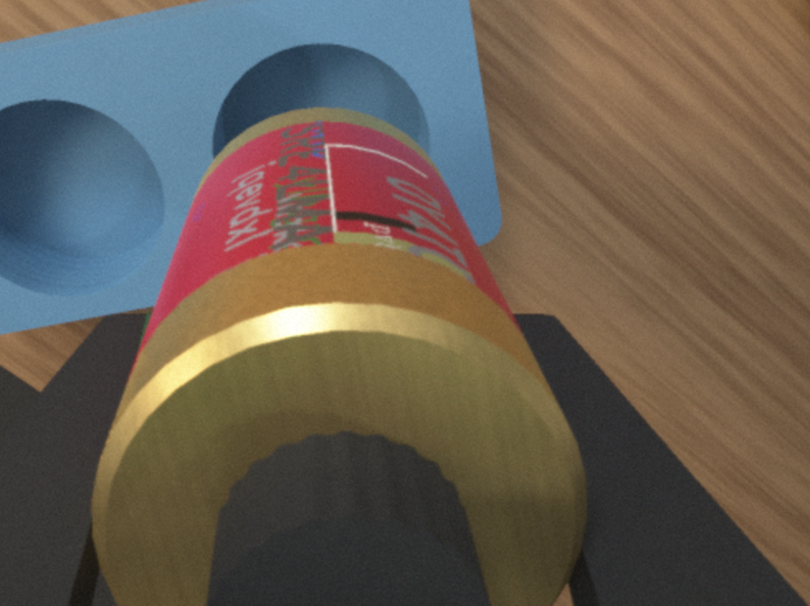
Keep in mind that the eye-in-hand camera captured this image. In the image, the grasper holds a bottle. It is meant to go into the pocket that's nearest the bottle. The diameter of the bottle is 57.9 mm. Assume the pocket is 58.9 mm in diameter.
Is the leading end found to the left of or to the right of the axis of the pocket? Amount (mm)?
0.1 mm right
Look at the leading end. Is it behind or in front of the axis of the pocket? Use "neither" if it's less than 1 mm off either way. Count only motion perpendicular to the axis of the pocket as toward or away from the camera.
behind
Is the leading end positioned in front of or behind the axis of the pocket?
behind
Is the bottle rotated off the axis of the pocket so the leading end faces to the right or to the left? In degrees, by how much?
1.4° left
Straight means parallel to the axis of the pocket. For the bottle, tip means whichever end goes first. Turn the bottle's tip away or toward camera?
toward
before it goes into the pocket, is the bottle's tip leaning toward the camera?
no
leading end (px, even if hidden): (322, 231)
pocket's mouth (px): (321, 150)
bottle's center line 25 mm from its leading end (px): (325, 286)
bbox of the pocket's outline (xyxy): [213, 43, 430, 248]
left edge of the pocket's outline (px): (212, 150)
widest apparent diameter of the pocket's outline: 218 px
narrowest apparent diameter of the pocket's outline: 203 px
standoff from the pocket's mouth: 41.4 mm
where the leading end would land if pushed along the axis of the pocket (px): (321, 164)
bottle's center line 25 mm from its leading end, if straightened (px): (322, 289)
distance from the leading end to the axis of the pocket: 4.1 mm
